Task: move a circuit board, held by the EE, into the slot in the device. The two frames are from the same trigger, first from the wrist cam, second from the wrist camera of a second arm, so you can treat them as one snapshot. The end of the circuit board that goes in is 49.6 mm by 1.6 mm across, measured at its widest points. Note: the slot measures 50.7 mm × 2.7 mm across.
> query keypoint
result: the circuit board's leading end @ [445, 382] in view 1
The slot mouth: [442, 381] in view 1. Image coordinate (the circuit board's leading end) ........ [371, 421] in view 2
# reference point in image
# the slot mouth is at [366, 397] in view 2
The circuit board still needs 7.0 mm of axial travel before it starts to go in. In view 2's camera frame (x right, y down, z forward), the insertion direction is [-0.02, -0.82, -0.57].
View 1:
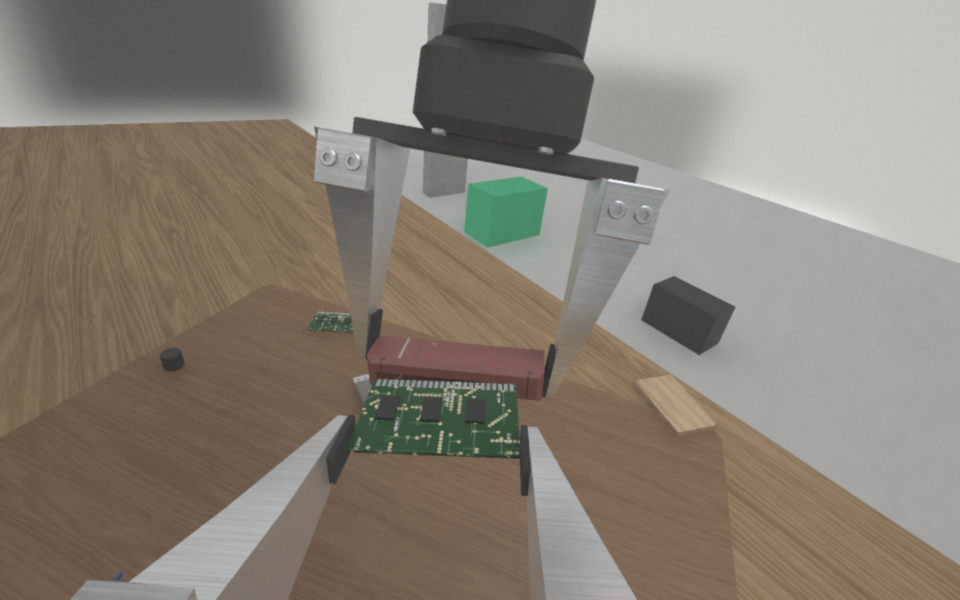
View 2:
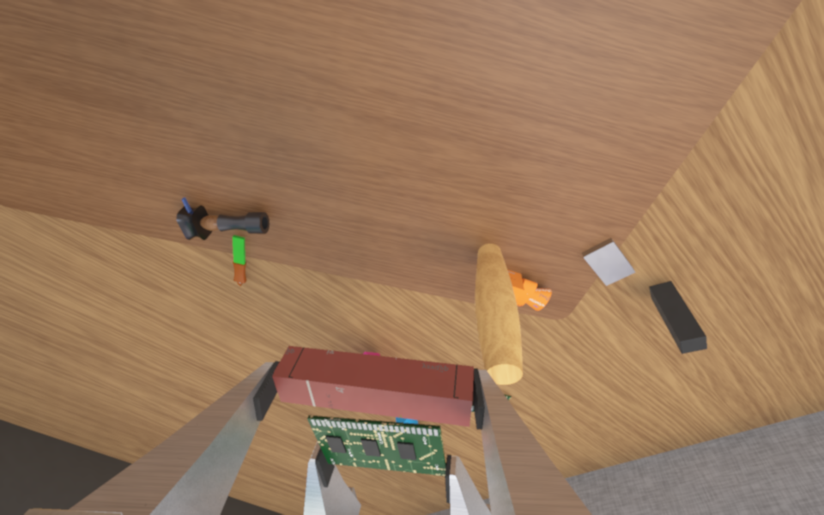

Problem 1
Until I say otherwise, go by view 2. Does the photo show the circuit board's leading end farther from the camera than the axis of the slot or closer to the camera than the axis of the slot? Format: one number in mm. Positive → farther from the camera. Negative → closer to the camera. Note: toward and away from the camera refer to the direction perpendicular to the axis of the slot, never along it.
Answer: -5

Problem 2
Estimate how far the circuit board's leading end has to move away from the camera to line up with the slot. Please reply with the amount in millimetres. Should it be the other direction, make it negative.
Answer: +5

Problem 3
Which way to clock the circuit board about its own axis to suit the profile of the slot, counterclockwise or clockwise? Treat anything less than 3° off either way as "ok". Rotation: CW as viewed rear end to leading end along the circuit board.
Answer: ok

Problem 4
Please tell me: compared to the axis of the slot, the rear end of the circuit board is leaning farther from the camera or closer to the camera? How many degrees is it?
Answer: Closer, 2°

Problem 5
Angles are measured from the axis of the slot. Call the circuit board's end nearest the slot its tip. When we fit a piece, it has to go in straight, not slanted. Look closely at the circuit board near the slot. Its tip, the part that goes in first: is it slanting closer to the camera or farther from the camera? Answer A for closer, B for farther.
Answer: B

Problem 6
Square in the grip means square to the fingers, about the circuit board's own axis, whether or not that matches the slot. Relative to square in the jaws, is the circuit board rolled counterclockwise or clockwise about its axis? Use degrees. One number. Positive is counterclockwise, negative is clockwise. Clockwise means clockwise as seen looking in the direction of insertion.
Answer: 0

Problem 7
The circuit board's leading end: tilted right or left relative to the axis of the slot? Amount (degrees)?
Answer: Left, 5°

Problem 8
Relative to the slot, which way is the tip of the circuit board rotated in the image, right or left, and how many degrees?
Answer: Left, 5 degrees
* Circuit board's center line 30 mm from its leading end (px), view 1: [435, 446]
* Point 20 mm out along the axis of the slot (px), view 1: [430, 417]
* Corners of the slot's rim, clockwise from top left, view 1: [375, 371], [511, 384], [510, 390], [376, 377]
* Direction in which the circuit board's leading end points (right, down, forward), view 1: [0.02, -0.45, 0.89]
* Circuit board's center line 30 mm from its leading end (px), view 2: [385, 464]
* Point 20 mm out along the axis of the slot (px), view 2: [371, 428]
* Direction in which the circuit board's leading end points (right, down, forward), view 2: [-0.11, -0.82, -0.56]
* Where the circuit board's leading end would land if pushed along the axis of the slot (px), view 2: [370, 410]
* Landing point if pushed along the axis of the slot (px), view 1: [448, 371]

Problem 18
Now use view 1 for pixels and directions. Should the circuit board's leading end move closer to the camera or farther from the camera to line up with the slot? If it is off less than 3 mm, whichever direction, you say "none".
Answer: Farther

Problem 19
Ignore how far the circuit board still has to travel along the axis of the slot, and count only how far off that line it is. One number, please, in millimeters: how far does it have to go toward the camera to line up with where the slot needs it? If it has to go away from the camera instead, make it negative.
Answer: -5 mm

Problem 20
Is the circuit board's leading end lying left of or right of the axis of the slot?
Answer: Right

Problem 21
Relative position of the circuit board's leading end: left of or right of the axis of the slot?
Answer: Right
